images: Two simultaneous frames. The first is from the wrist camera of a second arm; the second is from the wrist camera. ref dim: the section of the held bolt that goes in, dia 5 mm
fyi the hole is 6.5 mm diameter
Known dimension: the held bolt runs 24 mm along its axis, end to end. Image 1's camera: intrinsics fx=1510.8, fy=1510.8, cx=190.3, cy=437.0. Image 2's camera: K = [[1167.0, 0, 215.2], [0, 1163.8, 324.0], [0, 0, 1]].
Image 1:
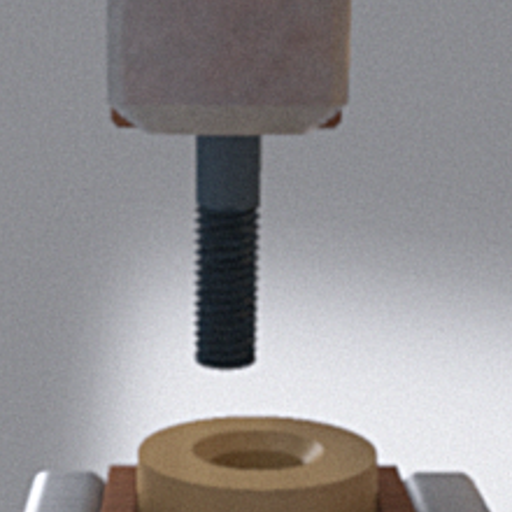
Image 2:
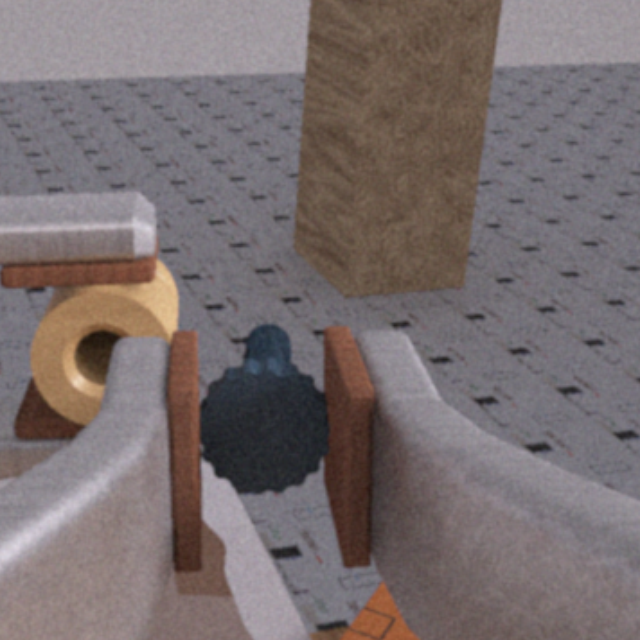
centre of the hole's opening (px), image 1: (257, 449)
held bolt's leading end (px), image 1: (225, 361)
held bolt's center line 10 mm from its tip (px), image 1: (227, 233)
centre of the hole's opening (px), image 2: (102, 361)
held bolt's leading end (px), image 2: (268, 344)
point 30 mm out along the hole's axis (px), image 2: (73, 478)
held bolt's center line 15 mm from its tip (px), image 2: (265, 394)
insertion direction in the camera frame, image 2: [-0.01, -0.30, 0.95]
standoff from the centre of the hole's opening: 1.2 mm
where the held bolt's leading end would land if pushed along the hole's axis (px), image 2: (267, 340)
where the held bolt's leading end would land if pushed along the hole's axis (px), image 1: (225, 376)
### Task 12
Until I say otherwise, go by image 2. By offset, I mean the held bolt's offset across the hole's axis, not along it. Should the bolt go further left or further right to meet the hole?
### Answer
left
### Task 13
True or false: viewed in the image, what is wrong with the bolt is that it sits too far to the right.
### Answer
True
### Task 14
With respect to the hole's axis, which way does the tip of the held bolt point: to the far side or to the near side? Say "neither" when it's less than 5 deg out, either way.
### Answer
neither
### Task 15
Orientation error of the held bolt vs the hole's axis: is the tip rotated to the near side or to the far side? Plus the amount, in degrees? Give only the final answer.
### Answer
near side, 1 deg
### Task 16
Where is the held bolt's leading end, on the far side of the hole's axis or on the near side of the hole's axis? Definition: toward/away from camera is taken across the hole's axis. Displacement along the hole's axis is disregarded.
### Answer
near side
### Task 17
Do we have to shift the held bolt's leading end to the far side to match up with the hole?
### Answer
yes
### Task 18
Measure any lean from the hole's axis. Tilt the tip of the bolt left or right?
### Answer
Left
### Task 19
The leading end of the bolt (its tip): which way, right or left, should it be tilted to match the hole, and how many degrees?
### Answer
Left, 4°
